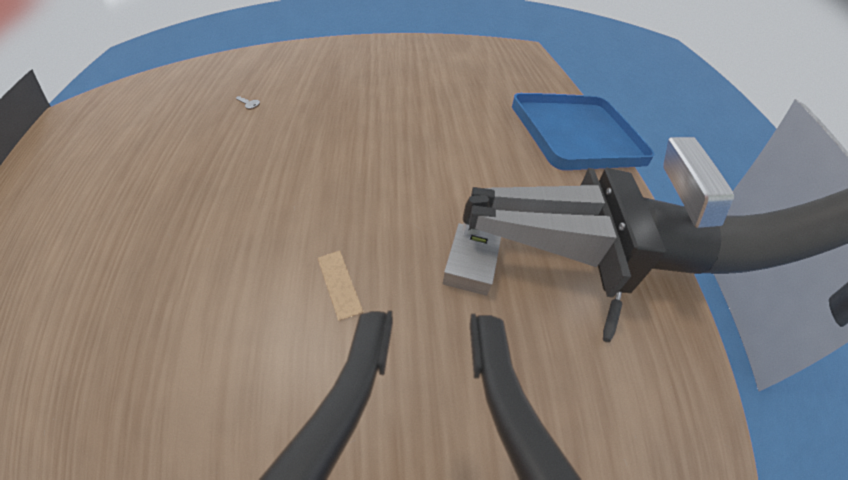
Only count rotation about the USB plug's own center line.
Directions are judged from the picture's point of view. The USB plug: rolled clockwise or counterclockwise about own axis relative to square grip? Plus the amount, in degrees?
17° counterclockwise
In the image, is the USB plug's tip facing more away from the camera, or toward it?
away
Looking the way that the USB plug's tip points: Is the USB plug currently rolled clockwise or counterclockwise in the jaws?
counterclockwise
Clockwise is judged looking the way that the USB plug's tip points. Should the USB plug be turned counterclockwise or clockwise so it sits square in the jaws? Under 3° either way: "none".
clockwise
